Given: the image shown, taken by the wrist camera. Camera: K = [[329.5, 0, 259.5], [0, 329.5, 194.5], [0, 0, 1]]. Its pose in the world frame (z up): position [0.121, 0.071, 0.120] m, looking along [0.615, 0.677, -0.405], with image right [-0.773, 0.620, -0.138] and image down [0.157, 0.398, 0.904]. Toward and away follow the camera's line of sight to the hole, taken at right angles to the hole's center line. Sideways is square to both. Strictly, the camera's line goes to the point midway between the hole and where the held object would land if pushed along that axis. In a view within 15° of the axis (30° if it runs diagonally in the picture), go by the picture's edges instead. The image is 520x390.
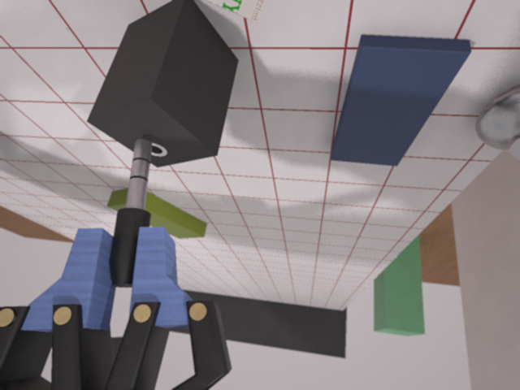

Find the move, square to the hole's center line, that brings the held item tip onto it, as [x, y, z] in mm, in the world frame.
[5.2, 7.8, 0.0]
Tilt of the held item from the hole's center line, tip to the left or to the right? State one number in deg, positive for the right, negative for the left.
-9
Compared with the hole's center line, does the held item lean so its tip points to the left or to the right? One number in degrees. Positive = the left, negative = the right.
9
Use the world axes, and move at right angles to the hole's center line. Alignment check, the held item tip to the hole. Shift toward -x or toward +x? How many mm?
5 mm +x
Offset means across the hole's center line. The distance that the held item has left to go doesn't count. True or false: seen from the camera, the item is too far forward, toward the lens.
True
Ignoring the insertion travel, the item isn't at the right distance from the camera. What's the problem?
It's too close to the camera.
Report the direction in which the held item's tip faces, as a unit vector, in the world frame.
[0.14, -0.10, -0.99]
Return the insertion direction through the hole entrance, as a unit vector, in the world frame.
[0.00, 0.00, -1.00]
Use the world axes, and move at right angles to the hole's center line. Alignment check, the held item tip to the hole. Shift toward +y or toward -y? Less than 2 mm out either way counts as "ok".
+y
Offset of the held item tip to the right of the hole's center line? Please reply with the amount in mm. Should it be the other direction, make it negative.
-5
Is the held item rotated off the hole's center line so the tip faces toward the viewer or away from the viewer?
away
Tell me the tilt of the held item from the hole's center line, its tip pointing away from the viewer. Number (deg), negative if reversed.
5
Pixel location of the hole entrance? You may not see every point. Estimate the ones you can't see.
[154, 149]
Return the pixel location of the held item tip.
[144, 141]
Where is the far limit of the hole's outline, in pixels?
[153, 153]
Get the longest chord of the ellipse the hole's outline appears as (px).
17
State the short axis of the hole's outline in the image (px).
7
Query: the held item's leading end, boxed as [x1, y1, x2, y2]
[138, 138, 150, 144]
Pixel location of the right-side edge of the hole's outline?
[162, 152]
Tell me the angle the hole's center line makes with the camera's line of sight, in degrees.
63
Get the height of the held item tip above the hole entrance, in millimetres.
2
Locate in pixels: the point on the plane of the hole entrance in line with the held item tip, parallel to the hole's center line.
[145, 136]
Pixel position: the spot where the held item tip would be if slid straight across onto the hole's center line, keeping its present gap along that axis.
[153, 154]
